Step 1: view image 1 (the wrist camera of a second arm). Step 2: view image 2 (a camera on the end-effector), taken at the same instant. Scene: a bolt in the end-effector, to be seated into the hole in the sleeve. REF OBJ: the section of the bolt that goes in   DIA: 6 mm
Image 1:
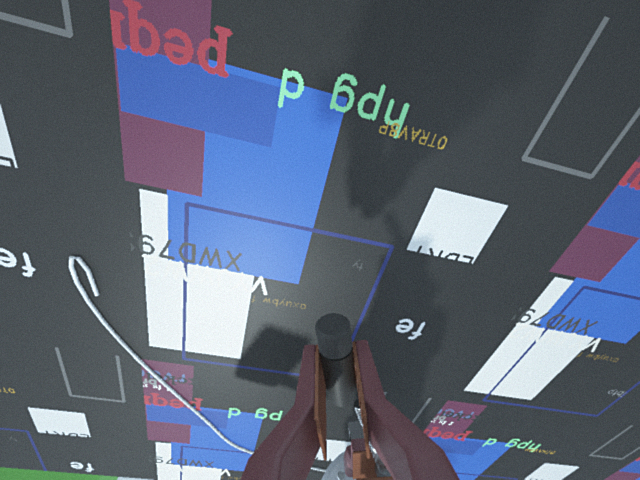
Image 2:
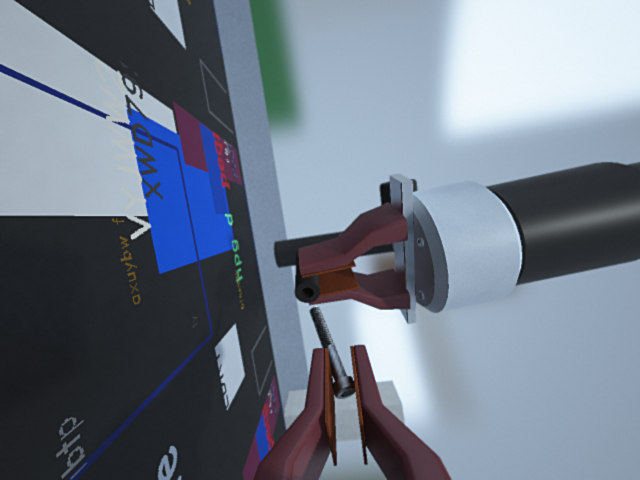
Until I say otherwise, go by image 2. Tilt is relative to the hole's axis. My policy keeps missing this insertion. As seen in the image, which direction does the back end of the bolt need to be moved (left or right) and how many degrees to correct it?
Left, 14 degrees
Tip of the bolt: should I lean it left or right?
Right.
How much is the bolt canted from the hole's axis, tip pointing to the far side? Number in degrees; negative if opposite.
-10
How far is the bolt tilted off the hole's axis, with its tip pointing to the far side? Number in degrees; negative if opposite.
-10
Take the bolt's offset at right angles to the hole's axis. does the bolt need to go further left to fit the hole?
yes
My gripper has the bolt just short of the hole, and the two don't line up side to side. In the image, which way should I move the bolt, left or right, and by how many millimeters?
Left, 3 mm
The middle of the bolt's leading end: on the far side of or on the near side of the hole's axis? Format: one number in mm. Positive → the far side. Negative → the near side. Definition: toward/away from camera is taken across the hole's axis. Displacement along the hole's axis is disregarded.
7
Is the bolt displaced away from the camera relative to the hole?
Yes
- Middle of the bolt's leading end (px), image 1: (359, 403)
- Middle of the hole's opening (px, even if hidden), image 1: (342, 391)
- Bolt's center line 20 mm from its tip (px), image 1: (372, 437)
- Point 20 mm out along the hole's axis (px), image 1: (345, 418)
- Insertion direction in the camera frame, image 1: [-0.14, -0.89, -0.43]
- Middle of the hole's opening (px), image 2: (307, 292)
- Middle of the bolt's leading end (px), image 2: (314, 309)
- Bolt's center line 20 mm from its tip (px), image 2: (327, 342)
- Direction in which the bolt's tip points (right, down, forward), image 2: [-0.29, -0.56, 0.77]
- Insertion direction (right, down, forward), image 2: [-0.04, -0.44, 0.90]
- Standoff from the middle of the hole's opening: 6 mm
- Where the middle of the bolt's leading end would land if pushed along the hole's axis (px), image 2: (314, 302)
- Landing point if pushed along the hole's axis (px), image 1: (358, 395)
